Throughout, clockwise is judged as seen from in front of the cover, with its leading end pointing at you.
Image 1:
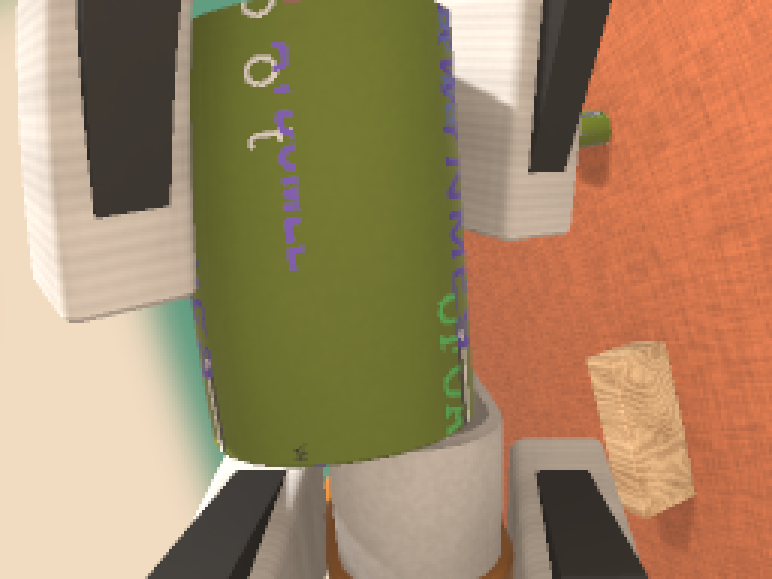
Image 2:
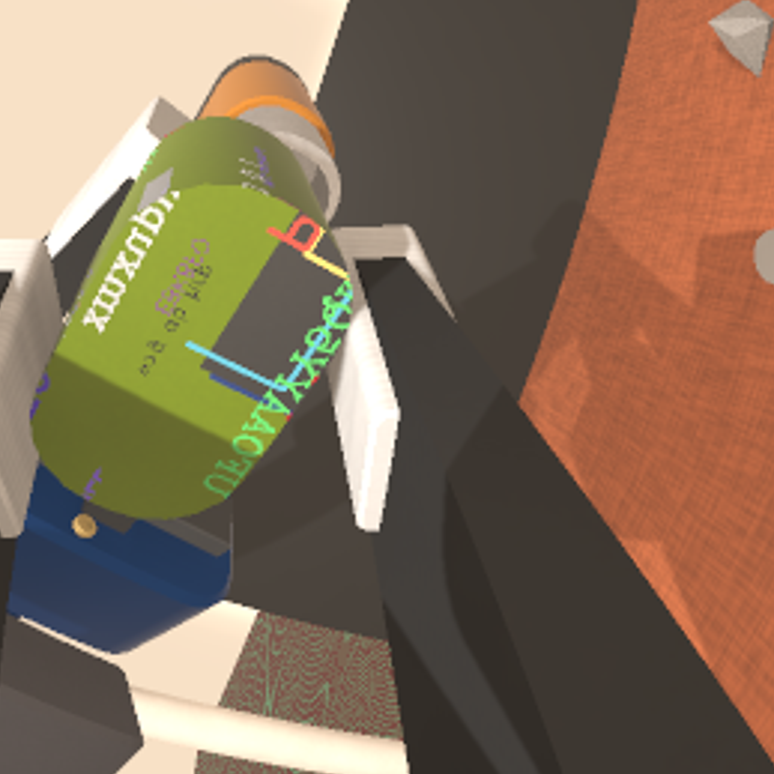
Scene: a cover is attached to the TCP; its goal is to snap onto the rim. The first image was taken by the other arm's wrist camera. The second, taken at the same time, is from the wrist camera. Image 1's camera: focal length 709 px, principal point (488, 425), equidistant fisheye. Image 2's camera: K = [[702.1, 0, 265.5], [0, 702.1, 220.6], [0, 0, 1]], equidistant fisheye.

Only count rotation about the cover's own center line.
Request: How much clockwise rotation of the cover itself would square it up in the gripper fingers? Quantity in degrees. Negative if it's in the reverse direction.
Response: +32
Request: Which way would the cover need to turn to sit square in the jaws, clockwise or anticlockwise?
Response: clockwise
